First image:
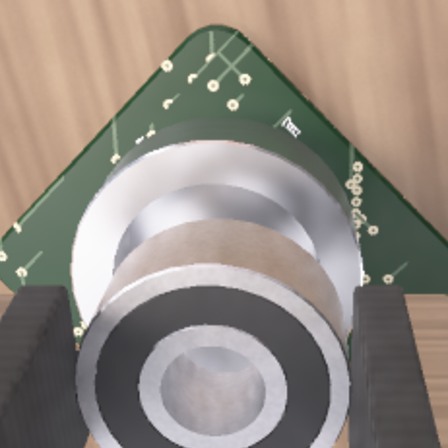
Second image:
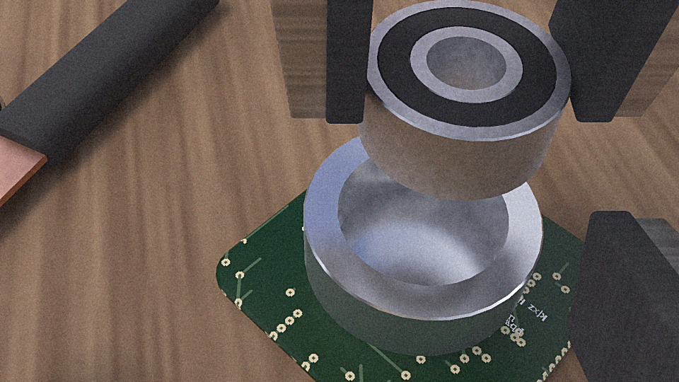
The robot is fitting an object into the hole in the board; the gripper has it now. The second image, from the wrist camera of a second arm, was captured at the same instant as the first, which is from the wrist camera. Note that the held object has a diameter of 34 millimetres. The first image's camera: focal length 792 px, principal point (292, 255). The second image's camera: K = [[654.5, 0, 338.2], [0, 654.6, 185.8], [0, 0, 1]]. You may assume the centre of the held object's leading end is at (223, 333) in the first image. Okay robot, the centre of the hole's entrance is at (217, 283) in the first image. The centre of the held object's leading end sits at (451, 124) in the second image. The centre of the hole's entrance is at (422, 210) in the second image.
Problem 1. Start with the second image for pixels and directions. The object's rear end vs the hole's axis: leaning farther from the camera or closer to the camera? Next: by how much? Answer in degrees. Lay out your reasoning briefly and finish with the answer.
If it were straight, the object would be seen about 45° from end-on
It's seen about 45° from end-on
Its rear end leans 45 - 45 = 0°
Final answer: 0°

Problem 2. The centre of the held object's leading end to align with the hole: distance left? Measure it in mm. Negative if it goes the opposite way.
1.9

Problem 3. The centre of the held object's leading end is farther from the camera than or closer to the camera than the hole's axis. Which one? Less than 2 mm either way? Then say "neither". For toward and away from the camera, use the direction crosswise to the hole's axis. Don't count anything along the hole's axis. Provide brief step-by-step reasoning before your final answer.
The second image: leading end at (451, 124), hole at (422, 210)
The first image: leading end at (223, 333), hole at (217, 283)
Let g be the gap along the axis, d the offset away from the second image's camera, and s the offset to the right in the second image
s ≈ 1.9 mm
In the second image it looks 16.1 mm out along the axis: 0.6 g + 0.8 d - 0.01 s = 16.1
In the first image it looks 6.6 mm out along the axis: 0.44 g - 0.9 d + 0.06 s = 6.6
Solving: g = 22.1 mm, d = 3.6 mm
Final answer: Farther
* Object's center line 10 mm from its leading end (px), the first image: (216, 371)
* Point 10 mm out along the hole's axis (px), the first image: (211, 311)
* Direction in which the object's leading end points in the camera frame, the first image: [0.00, -0.40, 0.92]
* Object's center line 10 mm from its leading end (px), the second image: (461, 83)
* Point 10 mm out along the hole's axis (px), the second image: (429, 179)
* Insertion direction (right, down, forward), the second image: [-0.02, 0.62, 0.78]
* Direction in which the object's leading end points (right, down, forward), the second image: [-0.02, 0.62, 0.79]
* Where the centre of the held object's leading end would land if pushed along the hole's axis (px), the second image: (435, 199)
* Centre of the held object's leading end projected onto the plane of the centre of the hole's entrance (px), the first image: (233, 267)
